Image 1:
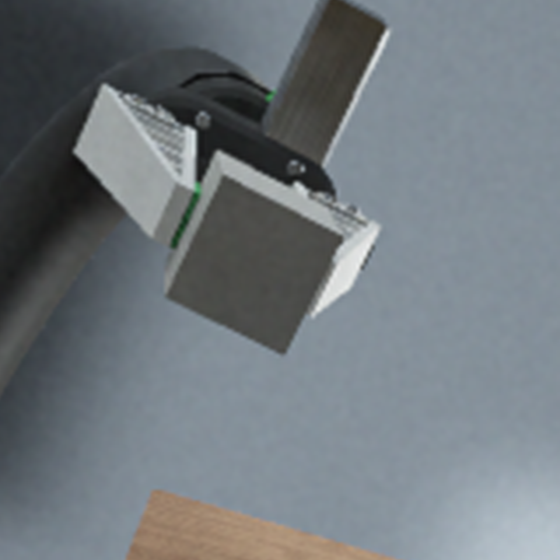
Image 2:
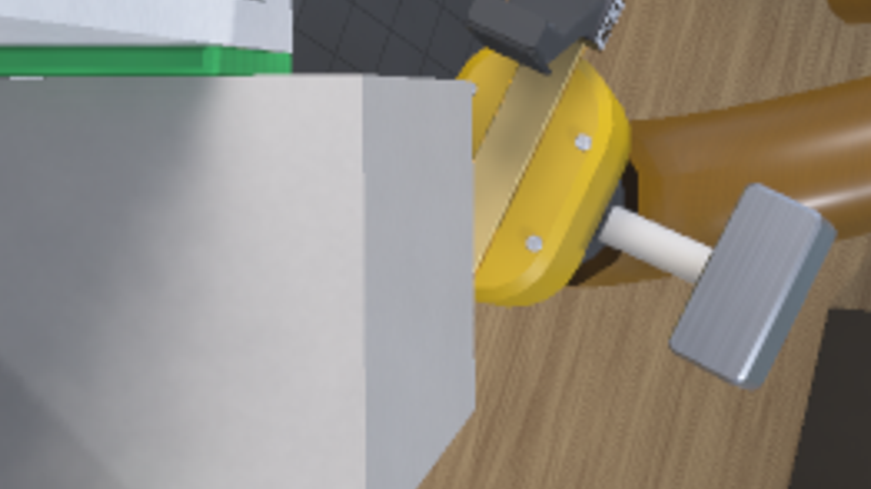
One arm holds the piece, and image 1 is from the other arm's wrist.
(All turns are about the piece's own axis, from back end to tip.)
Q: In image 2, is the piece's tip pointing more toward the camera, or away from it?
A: Away

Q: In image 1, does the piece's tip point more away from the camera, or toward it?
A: Toward
